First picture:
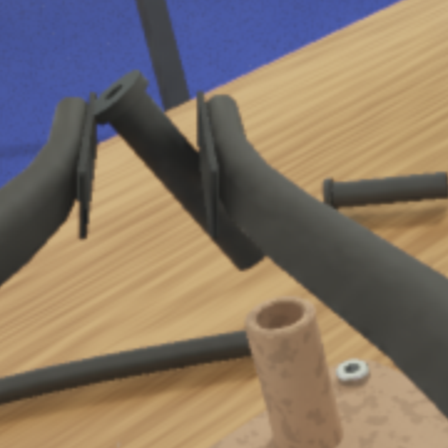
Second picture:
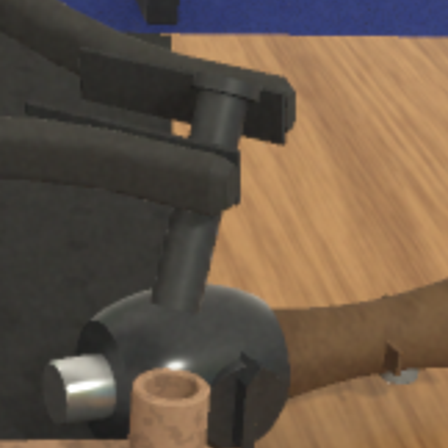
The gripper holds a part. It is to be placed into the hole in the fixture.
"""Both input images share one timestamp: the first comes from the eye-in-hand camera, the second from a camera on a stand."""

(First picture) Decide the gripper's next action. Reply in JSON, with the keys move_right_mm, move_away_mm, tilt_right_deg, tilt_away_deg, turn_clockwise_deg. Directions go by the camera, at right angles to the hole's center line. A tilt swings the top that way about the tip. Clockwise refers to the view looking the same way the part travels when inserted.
{"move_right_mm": 1.3, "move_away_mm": 0.9, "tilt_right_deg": 25, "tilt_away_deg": 1, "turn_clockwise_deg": 0}
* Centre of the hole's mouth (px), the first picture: (279, 314)
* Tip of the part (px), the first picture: (254, 253)
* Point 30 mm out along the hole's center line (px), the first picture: (233, 129)
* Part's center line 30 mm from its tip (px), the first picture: (123, 103)
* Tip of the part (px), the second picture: (174, 308)
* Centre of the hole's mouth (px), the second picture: (171, 385)
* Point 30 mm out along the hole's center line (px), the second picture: (185, 184)
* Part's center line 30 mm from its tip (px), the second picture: (224, 95)
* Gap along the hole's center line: 10.9 mm
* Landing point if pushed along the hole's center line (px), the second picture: (169, 379)
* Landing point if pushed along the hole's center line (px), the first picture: (271, 319)
